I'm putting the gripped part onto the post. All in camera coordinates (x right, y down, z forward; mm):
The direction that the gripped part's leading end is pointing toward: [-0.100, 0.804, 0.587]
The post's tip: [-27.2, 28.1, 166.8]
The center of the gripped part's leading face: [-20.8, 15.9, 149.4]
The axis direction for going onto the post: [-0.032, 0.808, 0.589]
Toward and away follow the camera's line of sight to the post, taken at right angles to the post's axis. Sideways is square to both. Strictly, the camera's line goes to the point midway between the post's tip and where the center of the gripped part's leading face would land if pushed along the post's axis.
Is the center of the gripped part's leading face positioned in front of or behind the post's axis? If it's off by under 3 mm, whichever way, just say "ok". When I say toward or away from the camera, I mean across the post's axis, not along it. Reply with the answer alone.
in front
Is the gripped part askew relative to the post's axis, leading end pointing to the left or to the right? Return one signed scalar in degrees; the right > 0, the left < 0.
-4
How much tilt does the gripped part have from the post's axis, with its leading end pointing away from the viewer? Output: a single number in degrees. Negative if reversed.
1
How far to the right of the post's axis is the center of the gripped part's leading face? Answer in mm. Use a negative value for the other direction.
4.5
